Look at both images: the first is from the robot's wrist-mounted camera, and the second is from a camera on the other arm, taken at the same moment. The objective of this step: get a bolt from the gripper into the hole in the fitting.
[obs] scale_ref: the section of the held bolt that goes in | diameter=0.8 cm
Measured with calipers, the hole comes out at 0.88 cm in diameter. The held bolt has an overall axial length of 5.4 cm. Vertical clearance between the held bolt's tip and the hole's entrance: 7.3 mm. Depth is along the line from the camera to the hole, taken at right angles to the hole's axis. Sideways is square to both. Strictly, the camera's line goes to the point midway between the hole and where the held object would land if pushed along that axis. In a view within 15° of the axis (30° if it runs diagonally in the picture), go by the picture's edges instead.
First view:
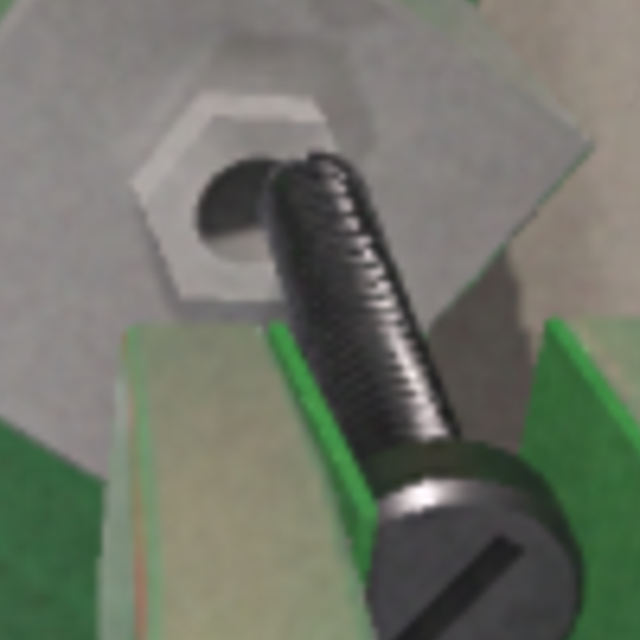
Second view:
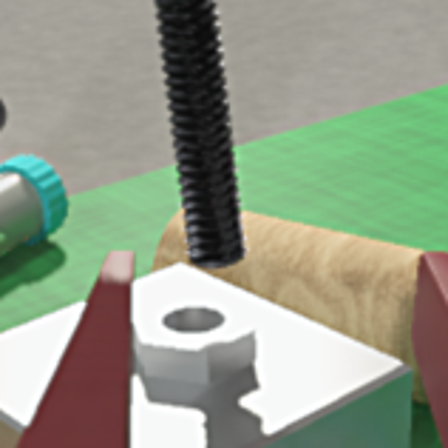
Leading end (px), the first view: (311, 198)
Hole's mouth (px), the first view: (252, 211)
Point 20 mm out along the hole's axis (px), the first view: (310, 324)
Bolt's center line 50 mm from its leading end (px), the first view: (434, 568)
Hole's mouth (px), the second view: (193, 319)
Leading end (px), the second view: (217, 257)
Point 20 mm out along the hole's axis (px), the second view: (187, 174)
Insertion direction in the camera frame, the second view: [0.05, 0.91, 0.42]
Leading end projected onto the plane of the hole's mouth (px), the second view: (219, 307)
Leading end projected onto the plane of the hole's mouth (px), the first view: (290, 161)
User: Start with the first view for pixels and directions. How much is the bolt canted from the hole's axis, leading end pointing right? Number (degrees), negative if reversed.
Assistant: 5
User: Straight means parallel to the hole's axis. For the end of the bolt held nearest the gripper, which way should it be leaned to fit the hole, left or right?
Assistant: right
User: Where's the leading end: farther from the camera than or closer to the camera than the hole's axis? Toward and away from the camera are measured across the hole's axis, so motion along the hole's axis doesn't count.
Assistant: Closer
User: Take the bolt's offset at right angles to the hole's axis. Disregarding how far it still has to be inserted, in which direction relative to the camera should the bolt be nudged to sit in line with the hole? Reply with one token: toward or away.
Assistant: away
